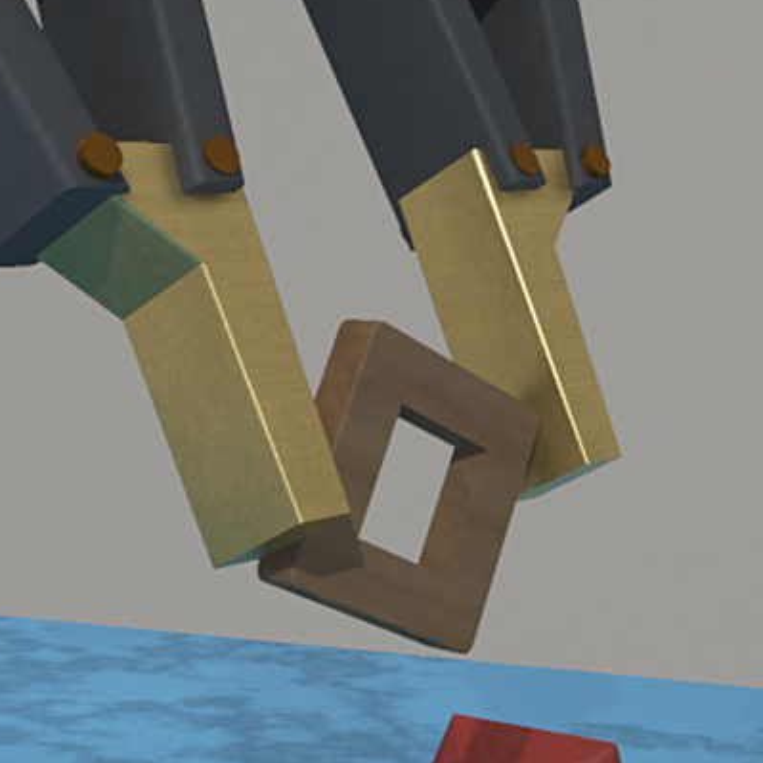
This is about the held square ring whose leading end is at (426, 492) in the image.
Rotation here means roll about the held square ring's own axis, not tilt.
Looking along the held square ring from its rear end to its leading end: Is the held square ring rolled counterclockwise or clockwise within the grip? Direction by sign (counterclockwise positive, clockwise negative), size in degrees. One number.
27
